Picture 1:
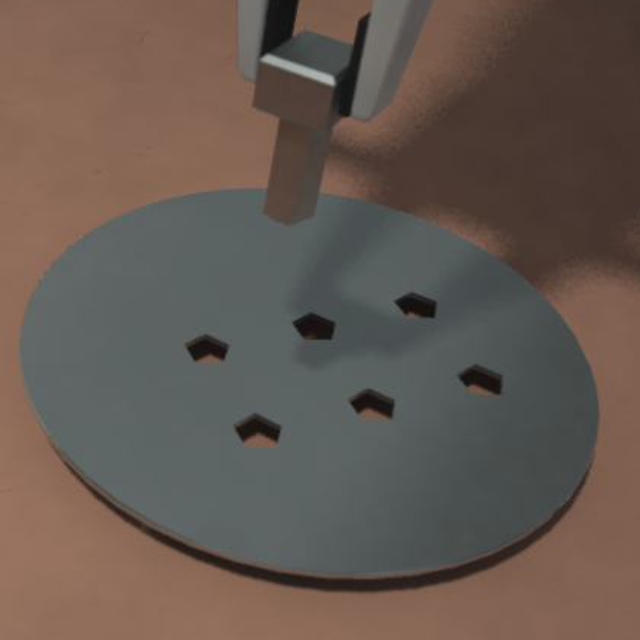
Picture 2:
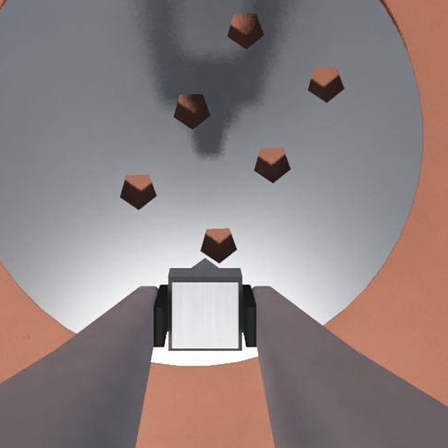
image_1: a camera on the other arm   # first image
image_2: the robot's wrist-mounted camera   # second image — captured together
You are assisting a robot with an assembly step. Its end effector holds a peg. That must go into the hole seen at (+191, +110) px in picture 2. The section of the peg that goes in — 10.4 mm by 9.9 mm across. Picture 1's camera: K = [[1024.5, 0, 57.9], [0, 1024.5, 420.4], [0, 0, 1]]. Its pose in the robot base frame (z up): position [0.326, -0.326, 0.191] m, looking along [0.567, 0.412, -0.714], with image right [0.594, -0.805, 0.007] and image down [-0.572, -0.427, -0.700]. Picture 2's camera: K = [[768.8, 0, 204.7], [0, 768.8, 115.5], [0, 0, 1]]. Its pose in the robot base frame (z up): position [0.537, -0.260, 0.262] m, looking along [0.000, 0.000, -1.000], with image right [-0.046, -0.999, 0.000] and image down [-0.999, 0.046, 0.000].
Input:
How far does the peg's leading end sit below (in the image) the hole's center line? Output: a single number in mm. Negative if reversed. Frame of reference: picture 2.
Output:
42.2
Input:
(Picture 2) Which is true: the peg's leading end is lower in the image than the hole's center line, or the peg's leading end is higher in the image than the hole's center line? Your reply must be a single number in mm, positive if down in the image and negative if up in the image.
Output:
42.2
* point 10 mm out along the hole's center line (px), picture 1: (321, 298)
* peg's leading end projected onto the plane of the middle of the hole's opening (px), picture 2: (205, 239)
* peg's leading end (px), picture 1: (286, 213)
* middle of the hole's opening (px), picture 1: (314, 327)
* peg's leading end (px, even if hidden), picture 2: (205, 279)
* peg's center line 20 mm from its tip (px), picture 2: (205, 298)
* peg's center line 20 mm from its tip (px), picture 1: (304, 125)
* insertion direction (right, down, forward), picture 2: [0.00, 0.00, 1.00]
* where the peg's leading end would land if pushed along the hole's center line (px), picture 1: (246, 419)
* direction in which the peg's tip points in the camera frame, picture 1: [-0.01, 0.70, 0.71]
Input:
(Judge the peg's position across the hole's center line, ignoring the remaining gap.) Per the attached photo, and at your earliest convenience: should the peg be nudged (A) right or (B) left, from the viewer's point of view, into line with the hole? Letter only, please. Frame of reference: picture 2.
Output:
B
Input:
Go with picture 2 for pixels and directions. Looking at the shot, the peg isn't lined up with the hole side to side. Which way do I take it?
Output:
Left
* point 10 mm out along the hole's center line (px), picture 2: (191, 110)
